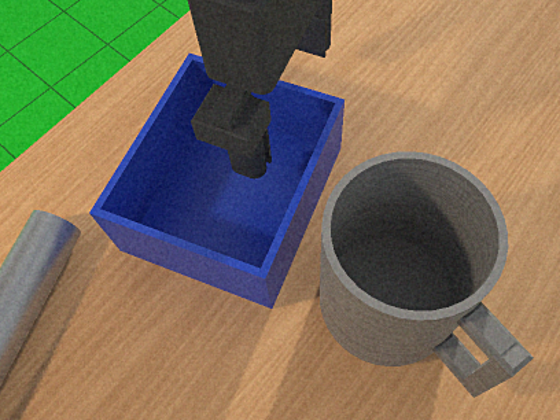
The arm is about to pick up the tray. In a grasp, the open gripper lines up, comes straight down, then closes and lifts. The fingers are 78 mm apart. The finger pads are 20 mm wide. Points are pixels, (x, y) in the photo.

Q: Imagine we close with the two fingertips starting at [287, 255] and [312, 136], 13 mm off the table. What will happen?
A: A finger hits the tray on the way in.
